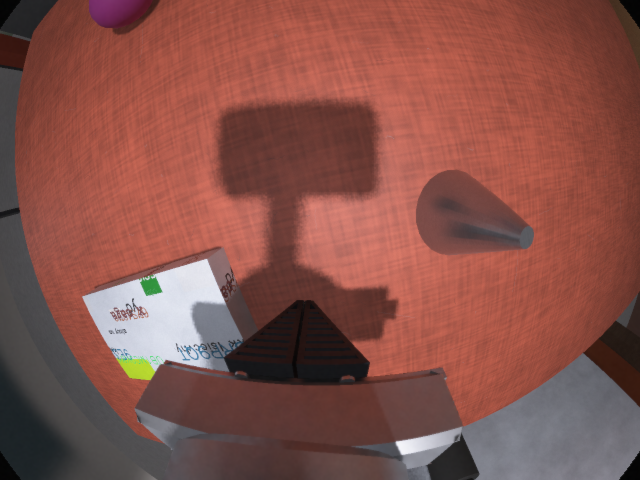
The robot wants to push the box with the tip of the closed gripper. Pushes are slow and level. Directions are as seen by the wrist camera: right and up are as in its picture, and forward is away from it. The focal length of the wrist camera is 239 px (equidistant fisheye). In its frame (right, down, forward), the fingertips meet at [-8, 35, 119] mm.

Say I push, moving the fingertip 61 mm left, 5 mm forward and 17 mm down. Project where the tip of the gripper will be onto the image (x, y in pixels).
[204, 326]

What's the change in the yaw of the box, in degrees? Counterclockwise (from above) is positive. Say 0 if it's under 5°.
0

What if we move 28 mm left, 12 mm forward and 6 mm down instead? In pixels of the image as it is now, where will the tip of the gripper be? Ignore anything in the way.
[259, 310]

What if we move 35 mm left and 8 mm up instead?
[239, 291]

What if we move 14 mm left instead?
[278, 307]

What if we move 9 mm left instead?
[287, 307]

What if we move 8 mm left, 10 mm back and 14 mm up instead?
[286, 285]
